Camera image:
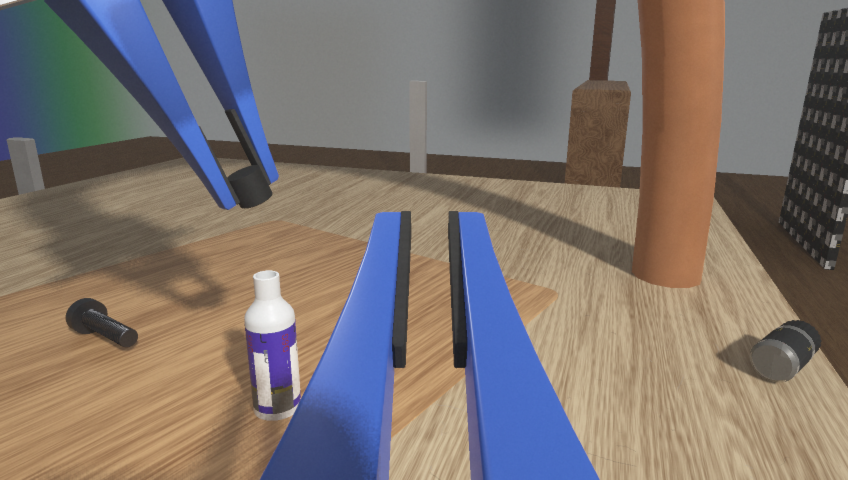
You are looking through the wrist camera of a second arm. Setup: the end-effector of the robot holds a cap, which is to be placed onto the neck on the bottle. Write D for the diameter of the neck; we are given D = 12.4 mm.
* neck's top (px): (266, 275)
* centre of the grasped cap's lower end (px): (256, 200)
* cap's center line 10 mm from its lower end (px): (247, 181)
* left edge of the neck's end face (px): (252, 276)
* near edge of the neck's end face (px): (266, 279)
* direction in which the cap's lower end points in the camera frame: [0.30, 0.84, 0.45]
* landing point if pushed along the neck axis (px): (263, 272)
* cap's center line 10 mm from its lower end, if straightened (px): (254, 179)
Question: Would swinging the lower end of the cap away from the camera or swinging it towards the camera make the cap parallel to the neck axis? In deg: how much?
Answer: towards, 4 deg
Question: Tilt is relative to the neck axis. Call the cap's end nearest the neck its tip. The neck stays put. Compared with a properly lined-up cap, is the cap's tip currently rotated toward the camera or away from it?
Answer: The tip is rotated 4° away from the camera.
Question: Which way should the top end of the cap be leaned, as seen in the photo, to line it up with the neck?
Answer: Right
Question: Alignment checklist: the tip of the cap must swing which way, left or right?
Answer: left
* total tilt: 21 deg
